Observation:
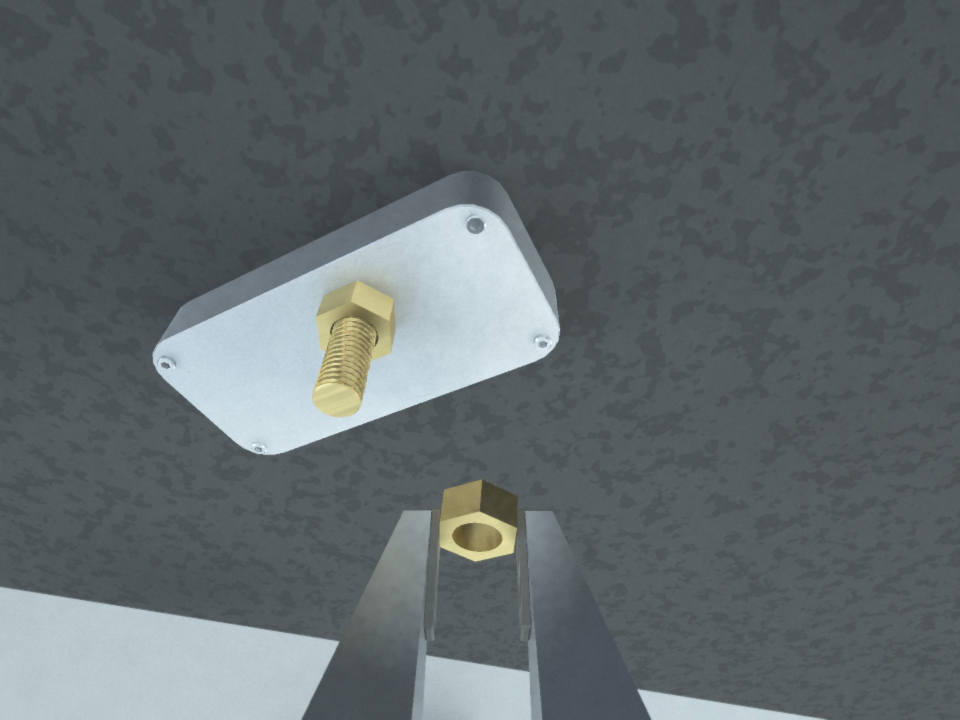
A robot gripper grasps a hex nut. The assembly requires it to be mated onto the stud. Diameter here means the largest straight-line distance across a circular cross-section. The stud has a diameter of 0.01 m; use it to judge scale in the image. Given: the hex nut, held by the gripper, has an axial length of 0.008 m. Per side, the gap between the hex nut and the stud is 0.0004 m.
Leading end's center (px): (479, 504)
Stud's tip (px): (336, 401)
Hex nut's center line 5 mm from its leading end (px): (478, 523)
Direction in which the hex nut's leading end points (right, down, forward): [0.06, -0.66, 0.75]
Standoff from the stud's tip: 4 mm
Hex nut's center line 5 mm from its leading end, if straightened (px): (479, 523)
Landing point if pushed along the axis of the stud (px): (480, 489)
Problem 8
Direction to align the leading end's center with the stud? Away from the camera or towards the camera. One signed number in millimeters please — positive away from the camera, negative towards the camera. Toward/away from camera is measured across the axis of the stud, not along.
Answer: -23
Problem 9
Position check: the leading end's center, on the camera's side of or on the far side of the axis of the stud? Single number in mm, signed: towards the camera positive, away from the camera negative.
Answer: -23
